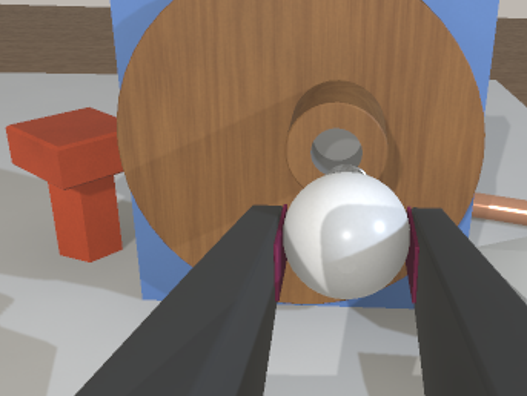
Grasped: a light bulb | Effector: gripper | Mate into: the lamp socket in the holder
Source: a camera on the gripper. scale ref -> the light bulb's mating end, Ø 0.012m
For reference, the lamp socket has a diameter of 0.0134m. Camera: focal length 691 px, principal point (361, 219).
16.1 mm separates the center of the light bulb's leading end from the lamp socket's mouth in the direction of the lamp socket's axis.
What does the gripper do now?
Move the light bulb 3 mm left and 2 mm to the near side. Then push it straight in.
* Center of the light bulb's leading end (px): (346, 186)
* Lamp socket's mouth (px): (336, 153)
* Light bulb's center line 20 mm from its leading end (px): (346, 221)
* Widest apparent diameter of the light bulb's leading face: 48 px
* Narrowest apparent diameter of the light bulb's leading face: 45 px
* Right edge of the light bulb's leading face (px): (370, 187)
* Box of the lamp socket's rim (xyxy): [310, 128, 362, 176]
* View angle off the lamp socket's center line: 21 degrees
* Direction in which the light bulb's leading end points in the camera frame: [-0.02, -0.41, 0.91]
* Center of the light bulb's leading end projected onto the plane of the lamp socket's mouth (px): (346, 162)
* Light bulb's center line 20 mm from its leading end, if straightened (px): (345, 223)
